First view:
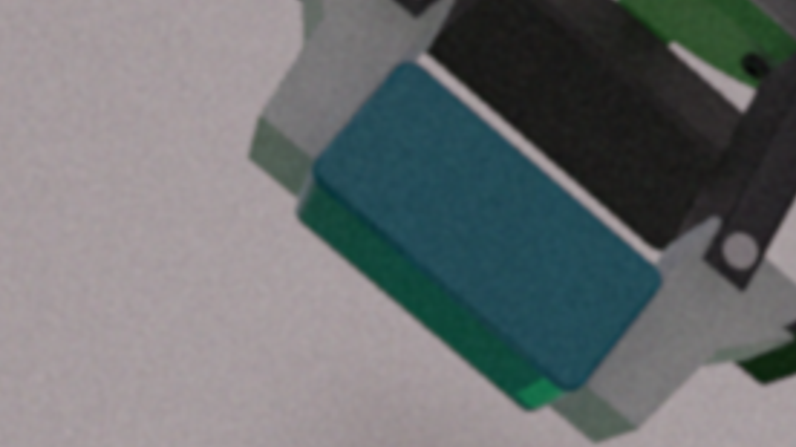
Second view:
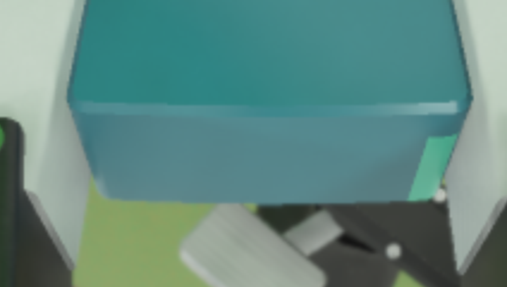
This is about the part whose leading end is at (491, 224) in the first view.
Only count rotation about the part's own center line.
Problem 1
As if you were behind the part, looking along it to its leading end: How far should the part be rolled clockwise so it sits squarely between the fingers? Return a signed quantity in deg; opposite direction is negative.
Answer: 0.8

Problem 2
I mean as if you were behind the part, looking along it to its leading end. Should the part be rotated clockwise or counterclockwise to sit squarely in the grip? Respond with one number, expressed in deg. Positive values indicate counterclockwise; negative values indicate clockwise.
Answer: -0.8

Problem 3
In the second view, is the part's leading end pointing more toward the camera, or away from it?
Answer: away
